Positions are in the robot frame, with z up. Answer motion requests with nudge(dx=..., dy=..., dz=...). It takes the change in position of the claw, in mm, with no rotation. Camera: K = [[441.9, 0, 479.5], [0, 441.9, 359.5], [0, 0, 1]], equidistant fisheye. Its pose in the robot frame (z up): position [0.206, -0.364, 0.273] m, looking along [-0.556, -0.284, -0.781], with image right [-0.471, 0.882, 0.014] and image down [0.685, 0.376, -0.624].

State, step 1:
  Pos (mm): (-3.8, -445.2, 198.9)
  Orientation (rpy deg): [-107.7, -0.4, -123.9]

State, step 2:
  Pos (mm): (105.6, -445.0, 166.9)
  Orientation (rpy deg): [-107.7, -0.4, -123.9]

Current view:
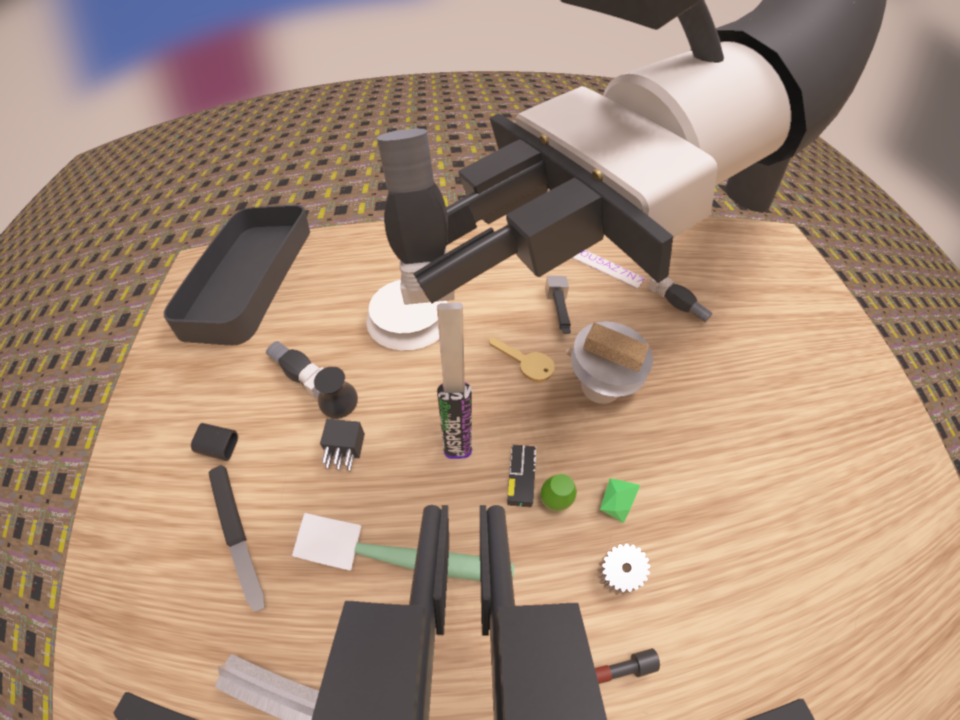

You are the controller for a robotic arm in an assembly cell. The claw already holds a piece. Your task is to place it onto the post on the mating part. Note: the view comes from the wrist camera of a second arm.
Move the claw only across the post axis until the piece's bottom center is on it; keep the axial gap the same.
nudge(dx=-10.8, dy=2.3, dz=0.0)
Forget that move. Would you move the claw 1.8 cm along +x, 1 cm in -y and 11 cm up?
nudge(dx=18.0, dy=-10.0, dz=110.0)
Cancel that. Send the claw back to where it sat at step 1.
nudge(dx=-109.4, dy=-0.2, dz=32.0)
